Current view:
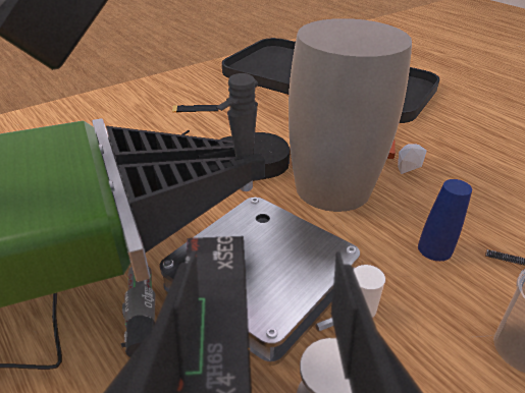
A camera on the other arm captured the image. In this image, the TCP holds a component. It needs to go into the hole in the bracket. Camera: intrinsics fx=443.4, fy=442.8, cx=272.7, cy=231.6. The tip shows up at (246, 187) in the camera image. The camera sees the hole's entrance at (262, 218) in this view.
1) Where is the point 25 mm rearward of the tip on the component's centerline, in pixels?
(244, 151)

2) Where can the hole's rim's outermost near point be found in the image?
(262, 223)

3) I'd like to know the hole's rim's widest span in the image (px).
15

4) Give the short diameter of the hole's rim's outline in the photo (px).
9

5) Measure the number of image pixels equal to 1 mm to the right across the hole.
1.7

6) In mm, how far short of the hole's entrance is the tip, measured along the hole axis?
22 mm

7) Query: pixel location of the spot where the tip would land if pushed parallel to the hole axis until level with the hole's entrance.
(246, 217)

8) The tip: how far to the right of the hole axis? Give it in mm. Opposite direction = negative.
-10

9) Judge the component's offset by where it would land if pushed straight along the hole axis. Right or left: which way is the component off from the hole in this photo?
It's off to the left.

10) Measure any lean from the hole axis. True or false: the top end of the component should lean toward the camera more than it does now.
False

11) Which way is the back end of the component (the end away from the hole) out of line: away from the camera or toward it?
Toward it
